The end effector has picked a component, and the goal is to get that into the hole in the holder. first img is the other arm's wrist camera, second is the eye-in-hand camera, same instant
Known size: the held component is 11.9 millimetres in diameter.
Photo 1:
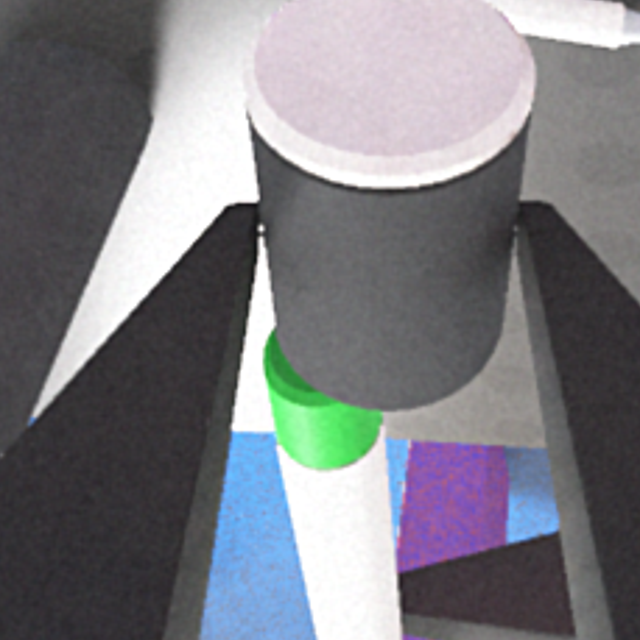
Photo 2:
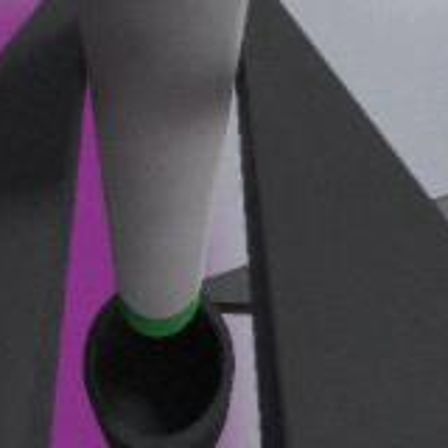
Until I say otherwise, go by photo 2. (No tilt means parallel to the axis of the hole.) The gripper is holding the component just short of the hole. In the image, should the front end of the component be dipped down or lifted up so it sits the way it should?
down
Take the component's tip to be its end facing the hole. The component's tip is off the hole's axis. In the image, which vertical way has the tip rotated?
Up
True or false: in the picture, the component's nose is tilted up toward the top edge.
True
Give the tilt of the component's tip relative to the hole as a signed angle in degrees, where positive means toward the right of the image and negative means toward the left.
-1.6°
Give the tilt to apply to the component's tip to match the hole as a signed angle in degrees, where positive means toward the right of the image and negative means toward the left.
+1.6°
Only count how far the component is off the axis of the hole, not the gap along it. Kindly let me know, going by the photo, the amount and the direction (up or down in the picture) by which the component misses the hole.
Up, 7 mm
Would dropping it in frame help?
Yes
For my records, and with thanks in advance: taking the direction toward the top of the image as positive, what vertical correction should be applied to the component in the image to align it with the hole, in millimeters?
-7 mm
